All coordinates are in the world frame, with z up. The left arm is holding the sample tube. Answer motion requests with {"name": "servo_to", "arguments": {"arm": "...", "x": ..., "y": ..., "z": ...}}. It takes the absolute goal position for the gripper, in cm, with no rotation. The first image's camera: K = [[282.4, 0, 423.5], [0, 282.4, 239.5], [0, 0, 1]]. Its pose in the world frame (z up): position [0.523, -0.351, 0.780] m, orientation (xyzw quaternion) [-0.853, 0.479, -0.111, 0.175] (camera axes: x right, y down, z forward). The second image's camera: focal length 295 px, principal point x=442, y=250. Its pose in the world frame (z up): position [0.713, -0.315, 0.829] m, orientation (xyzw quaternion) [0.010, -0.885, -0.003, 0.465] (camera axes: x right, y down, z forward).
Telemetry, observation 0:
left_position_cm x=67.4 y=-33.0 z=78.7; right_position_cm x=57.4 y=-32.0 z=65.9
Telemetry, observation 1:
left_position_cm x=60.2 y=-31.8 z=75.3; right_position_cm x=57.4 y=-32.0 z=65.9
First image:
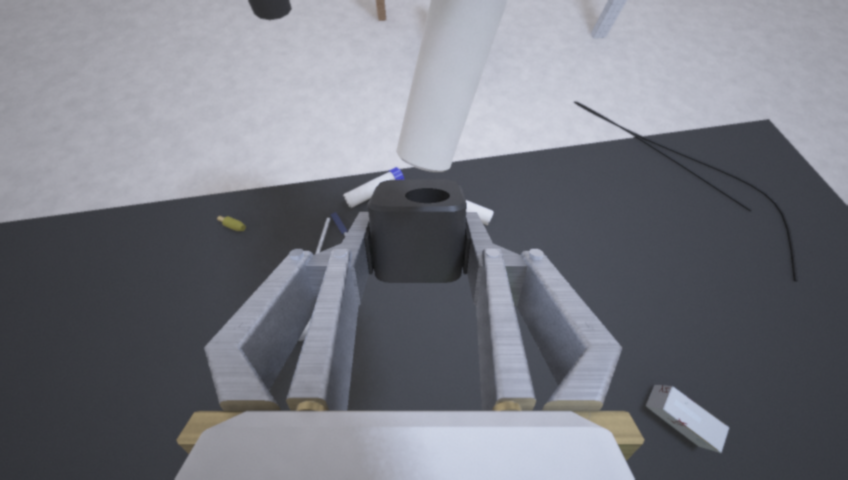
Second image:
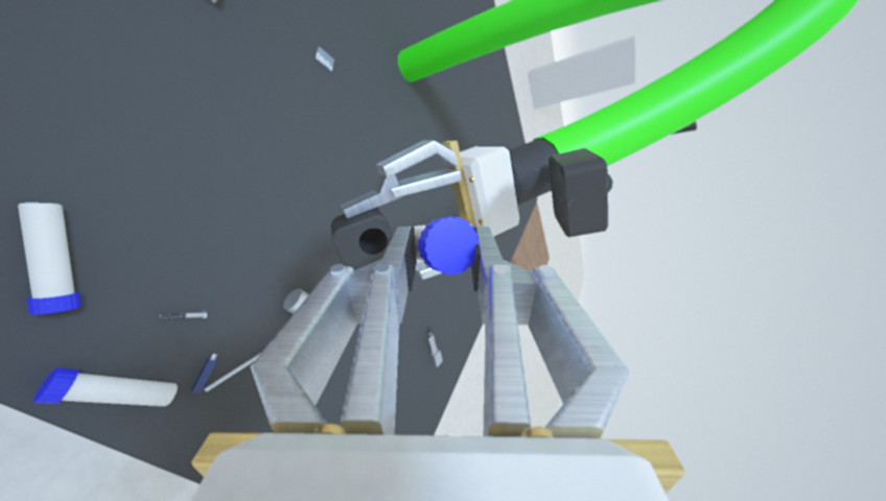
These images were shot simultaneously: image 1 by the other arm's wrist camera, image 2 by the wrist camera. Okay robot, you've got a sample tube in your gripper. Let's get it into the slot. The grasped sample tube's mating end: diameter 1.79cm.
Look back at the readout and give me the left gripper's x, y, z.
x=60.2 y=-31.8 z=75.3

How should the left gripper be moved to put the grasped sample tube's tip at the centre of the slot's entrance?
{"name": "servo_to", "arguments": {"arm": "left", "x": 60.7, "y": -31.8, "z": 72.7}}

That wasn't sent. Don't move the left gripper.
{"name": "servo_to", "arguments": {"arm": "left", "x": 60.2, "y": -31.8, "z": 75.3}}
